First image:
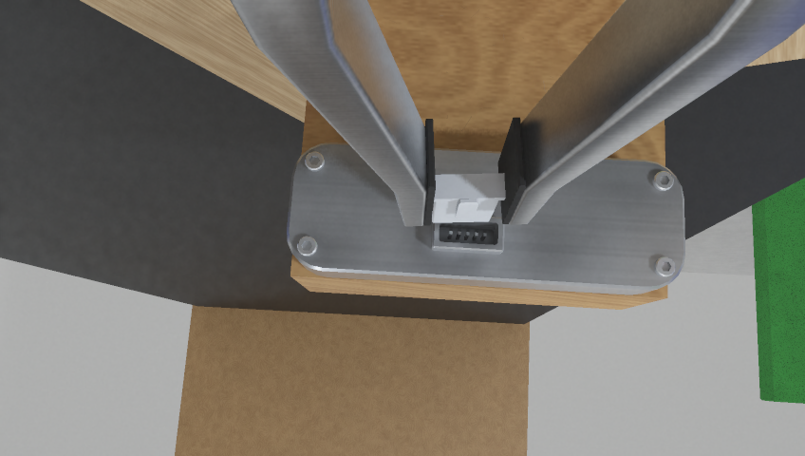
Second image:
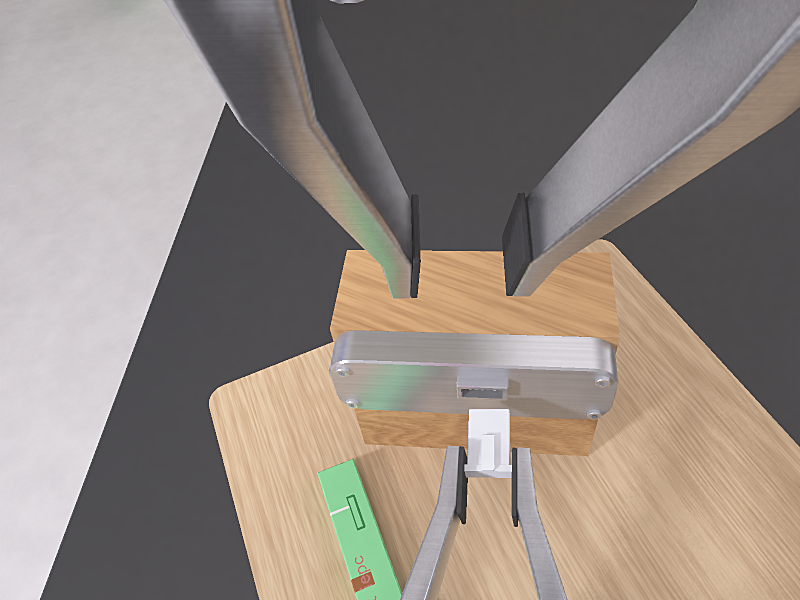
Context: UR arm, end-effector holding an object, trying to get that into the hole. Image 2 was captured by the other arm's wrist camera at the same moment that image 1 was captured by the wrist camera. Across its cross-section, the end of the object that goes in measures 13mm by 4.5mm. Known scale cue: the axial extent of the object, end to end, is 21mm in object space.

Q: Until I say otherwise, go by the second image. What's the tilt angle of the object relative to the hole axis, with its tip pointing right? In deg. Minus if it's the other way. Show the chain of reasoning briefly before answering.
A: Tip at [489, 411]
20 mm back along its center line: [488, 470]
If it were straight, that would be at [488, 469]
The difference has a component of 0.9 px right
At about 3.28 px/mm, that's 0.9 / 3.28 = 0.3 mm
Its rear end leans asin(0.3 / 20) = 1° that way, so its tip points left
Final answer: -1

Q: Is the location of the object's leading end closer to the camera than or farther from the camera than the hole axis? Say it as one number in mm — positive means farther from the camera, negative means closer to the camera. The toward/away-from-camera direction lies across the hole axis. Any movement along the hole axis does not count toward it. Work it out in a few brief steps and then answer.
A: The second image: tip at [489, 411], hole at [482, 393]
The first image: tip at [460, 213], hole at [468, 232]
Let g be the gap along the axis, d the offset away from the second image's camera, and s the offset to the right in the second image
s ≈ 2.5 mm
In the second image it looks 5.7 mm out along the axis: 0.86 g + 0.52 d = 5.7
In the first image it looks 3.1 mm out along the axis: 0.21 g + 0.9 d - 0.37 s = 3.1
Solving: g = 4.6 mm, d = 3.4 mm
Final answer: 3.4

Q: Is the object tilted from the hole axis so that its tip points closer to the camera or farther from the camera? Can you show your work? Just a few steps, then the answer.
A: Tip at [489, 411]
20 mm back along its center line: [488, 470]
If it were straight, that would be at [488, 469]
The difference has a component of 0.8 px farther from the camera
At about 1.4 px/mm, that's 0.8 / 1.4 = 0.6 mm
Its rear end leans asin(0.6 / 20) = 2° that way, so its tip points closer to the camera
Final answer: Closer

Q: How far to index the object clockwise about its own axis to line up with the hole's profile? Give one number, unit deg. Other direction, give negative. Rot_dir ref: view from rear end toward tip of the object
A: 5

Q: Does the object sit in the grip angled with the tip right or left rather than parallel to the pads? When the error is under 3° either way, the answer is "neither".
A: neither
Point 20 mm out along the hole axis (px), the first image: [477, 213]
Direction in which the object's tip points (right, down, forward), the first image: [0.01, 0.22, 0.97]
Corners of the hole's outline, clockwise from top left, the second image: [461, 388], [503, 390], [503, 398], [461, 397]
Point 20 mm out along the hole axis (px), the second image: [480, 449]
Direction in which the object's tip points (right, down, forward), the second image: [0.09, -0.79, 0.60]
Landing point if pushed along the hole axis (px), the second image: [489, 399]
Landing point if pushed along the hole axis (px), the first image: [458, 217]
